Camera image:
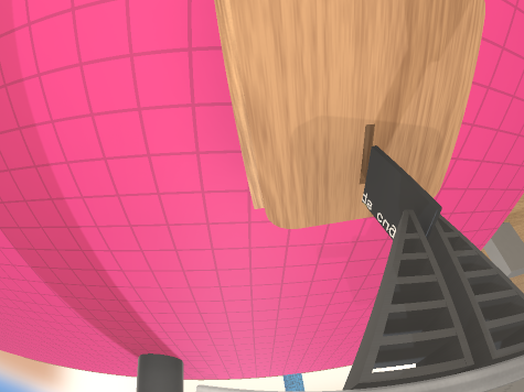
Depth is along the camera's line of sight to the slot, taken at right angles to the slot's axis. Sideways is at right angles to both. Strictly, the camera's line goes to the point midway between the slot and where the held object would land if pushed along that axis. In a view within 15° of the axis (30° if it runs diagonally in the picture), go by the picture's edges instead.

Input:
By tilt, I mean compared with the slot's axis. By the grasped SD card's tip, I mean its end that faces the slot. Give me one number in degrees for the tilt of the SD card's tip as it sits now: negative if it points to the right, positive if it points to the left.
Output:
+12°

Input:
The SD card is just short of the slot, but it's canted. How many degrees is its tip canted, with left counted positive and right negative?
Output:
+12°

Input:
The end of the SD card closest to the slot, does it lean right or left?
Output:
It leans left.

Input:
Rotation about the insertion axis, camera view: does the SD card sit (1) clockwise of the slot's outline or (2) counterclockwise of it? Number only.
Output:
1

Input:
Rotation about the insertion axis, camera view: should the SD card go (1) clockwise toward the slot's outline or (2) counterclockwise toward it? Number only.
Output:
2

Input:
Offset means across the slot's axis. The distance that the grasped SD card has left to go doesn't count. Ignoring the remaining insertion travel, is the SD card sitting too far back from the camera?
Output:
Yes.

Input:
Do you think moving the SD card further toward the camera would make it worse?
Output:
No

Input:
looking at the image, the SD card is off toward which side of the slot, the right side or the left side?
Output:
the left side

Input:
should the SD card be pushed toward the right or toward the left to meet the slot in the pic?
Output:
toward the right
